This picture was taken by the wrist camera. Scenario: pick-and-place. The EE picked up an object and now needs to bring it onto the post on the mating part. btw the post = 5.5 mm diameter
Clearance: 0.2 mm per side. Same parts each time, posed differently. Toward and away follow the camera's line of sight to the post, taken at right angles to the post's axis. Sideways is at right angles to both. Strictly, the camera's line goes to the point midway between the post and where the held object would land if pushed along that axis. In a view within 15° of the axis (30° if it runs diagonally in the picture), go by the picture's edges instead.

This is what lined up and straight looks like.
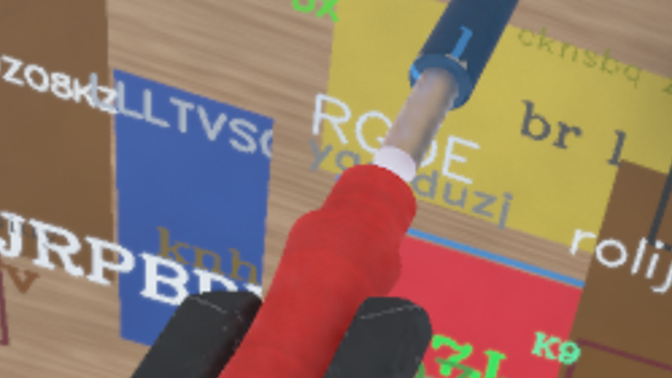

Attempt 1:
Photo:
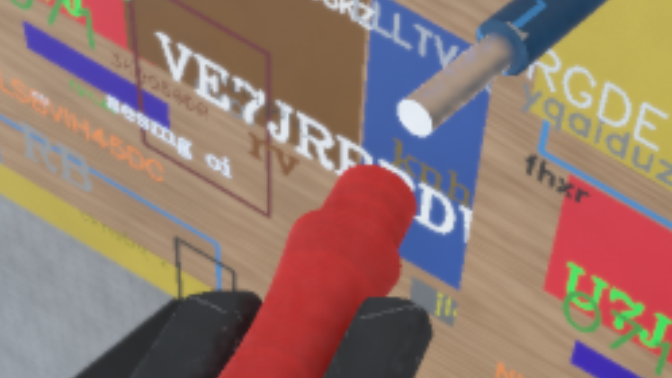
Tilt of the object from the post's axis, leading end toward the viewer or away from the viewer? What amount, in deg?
15° away

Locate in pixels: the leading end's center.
(377, 197)

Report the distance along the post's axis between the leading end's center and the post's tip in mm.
17.7 mm

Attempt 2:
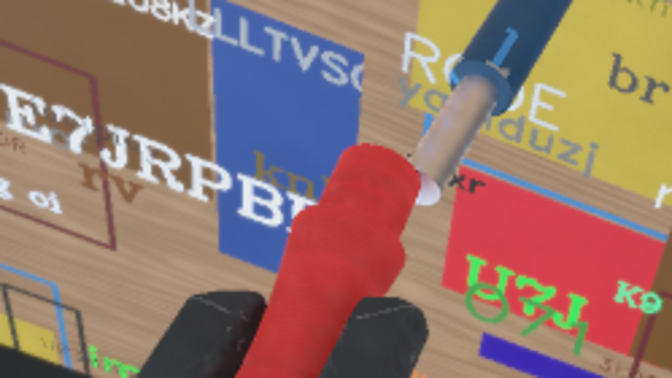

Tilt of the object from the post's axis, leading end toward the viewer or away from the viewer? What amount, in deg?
1° toward

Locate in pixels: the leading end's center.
(380, 173)

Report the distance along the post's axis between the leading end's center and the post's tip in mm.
0.7 mm

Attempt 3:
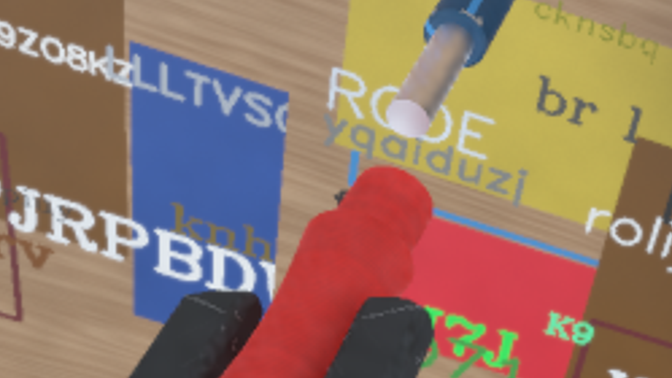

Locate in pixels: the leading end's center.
(394, 198)

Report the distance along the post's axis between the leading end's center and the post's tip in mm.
9.4 mm

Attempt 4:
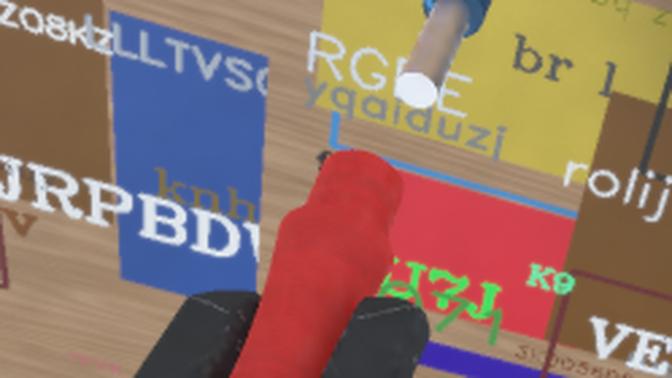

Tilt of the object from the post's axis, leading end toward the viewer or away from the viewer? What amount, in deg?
3° toward

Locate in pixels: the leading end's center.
(363, 179)

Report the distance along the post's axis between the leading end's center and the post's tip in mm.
21.2 mm

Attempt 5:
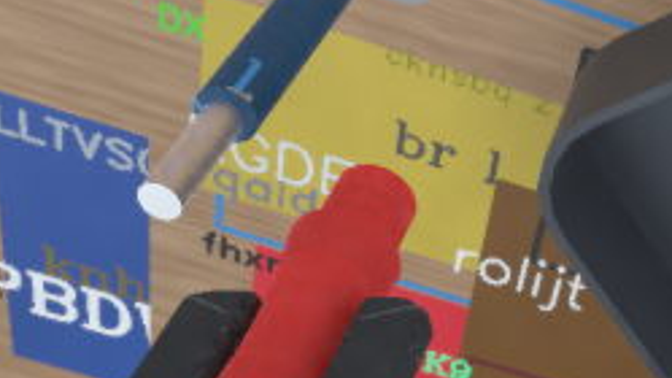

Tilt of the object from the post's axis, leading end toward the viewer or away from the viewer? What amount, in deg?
0°

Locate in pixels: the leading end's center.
(377, 197)

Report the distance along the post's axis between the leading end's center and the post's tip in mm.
0.2 mm

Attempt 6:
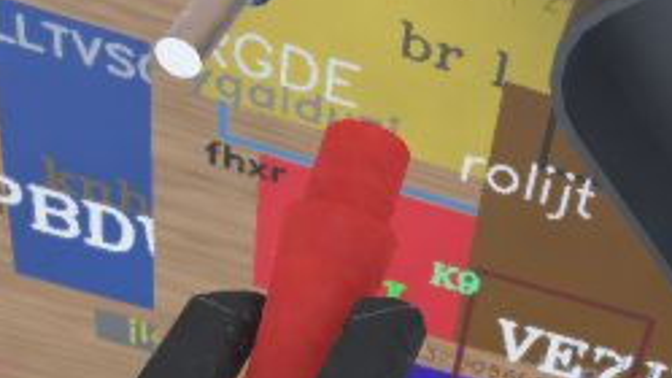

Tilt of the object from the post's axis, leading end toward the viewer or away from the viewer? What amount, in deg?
20° toward

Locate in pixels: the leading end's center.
(368, 142)

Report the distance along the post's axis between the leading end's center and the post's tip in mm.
11.7 mm

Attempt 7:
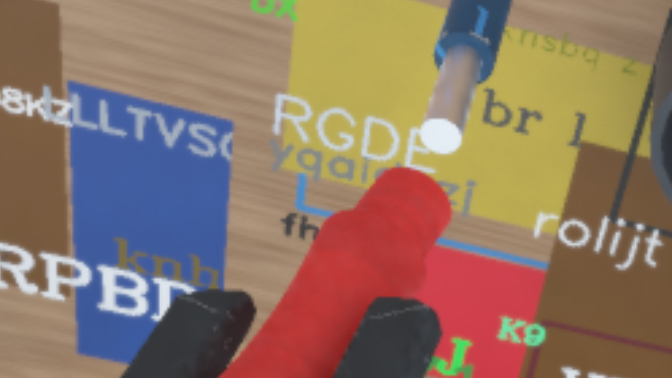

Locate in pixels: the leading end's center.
(414, 200)

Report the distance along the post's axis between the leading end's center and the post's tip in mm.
19.5 mm
